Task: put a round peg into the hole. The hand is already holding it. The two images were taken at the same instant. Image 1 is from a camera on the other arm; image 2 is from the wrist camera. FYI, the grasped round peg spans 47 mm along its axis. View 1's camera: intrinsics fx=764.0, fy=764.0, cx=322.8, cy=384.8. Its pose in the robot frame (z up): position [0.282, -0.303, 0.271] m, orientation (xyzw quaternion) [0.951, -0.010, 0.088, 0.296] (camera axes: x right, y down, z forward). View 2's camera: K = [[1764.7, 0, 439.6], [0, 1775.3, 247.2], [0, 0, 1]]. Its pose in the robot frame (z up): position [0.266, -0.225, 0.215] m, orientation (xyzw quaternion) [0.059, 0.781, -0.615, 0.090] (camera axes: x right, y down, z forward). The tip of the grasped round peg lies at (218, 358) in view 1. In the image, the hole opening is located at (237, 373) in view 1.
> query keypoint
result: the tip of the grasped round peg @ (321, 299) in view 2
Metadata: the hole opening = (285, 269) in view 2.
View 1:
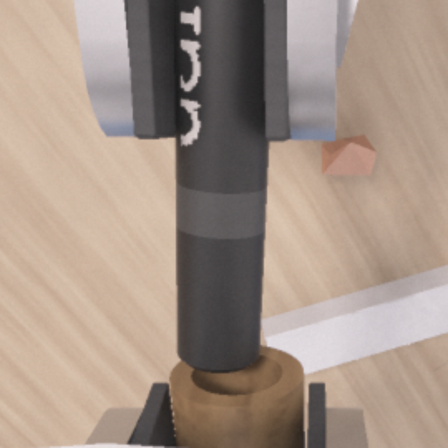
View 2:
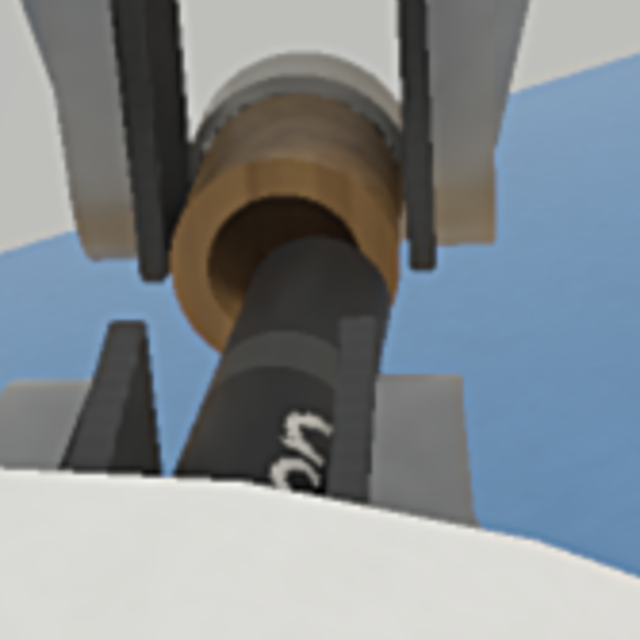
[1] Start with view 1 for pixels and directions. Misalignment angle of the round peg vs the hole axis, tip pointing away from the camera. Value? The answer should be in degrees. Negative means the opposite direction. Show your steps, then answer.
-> If it were straight, the round peg would be seen about 64° from end-on
It's seen about 65° from end-on
Its rear end leans 65 - 64 = 1° away from the camera, so its tip points towards the camera
=> -1
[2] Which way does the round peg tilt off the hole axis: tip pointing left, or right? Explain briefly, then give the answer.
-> Tip at (218, 358)
30 mm back along its center line: (222, 133)
If it were straight, that would be at (202, 134)
The difference has a component of 20.8 px right
At about 8.38 px/mm, that's 20.8 / 8.38 = 2.5 mm
Its rear end leans asin(2.5 / 30) = 5° that way, so its tip points left
=> left
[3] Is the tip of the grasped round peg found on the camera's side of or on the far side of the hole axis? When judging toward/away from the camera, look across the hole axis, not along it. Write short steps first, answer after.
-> View 1: tip at (218, 358), hole at (237, 373)
View 2: tip at (321, 299), hole at (285, 269)
Let g be the gap along the axis, d the offset away from view 1's camera, and s the offset to the right in view 1
s ≈ -2.4 mm
In view 1 it looks 2.2 mm out along the axis: 0.89 g + 0.46 d + 0.01 s = 2.2
In view 2 it looks 1.9 mm out along the axis: 0.35 g + 0.87 d + 0.35 s = 1.9
Solving: g = 1.1 mm, d = 2.7 mm
=> far side
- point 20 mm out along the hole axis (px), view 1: (228, 230)
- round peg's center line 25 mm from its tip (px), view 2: (275, 449)
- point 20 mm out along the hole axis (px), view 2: (266, 369)
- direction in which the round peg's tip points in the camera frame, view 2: [0.06, -0.37, 0.93]
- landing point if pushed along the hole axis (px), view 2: (321, 295)
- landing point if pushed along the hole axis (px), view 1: (219, 365)
